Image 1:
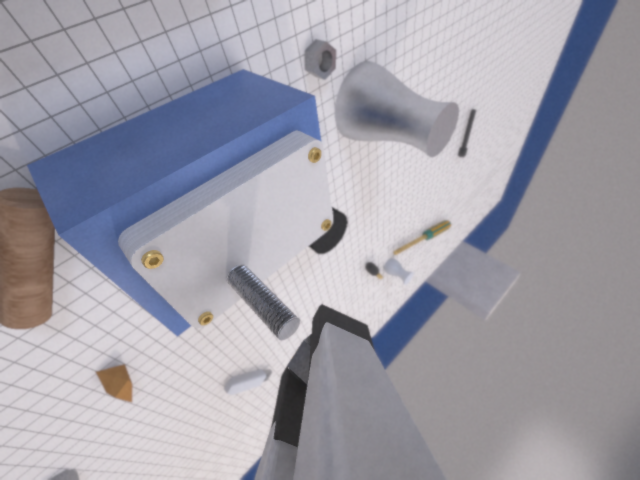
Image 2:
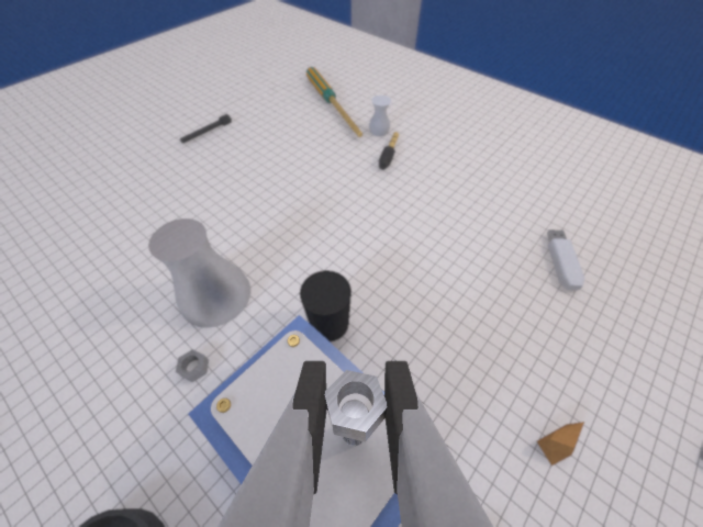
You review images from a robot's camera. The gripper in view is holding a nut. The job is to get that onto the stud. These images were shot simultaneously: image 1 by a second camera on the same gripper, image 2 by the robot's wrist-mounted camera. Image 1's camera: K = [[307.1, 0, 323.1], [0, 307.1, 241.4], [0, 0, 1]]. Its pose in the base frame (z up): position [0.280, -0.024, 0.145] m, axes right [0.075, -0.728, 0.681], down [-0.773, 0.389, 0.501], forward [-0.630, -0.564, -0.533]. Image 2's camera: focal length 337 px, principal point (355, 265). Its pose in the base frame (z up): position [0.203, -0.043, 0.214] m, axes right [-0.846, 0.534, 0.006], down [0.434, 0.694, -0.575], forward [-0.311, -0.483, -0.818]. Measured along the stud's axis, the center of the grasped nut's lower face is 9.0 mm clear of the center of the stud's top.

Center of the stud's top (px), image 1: (289, 329)
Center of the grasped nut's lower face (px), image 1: (305, 349)
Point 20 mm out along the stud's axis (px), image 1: (330, 372)
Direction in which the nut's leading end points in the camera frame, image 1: [-0.77, -0.50, 0.40]
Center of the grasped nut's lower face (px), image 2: (355, 410)
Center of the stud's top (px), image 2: (354, 414)
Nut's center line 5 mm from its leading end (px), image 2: (355, 404)
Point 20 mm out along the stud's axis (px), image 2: (354, 399)
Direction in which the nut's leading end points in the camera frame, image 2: [0.00, 0.70, 0.72]
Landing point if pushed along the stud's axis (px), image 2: (355, 416)
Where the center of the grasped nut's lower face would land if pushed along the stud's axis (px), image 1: (288, 330)
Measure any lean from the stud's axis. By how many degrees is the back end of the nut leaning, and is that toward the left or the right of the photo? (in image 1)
5°, toward the right.
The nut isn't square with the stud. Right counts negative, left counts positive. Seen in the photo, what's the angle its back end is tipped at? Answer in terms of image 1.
-5°
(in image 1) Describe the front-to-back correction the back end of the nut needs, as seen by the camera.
Leaning toward the camera
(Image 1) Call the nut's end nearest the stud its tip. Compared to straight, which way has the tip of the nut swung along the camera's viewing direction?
Toward the camera
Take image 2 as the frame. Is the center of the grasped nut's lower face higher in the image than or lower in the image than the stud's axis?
Lower
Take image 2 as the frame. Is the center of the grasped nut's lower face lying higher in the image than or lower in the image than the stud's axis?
Lower
